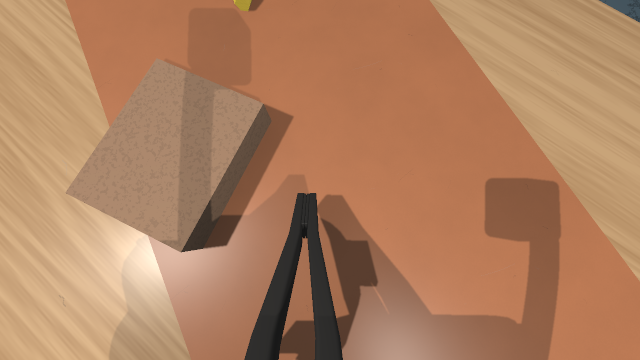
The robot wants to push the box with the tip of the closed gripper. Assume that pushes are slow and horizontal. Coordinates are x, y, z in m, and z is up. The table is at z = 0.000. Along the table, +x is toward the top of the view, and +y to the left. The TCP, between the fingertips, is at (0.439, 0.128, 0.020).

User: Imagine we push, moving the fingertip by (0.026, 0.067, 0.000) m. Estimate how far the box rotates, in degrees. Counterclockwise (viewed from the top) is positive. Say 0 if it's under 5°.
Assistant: 0
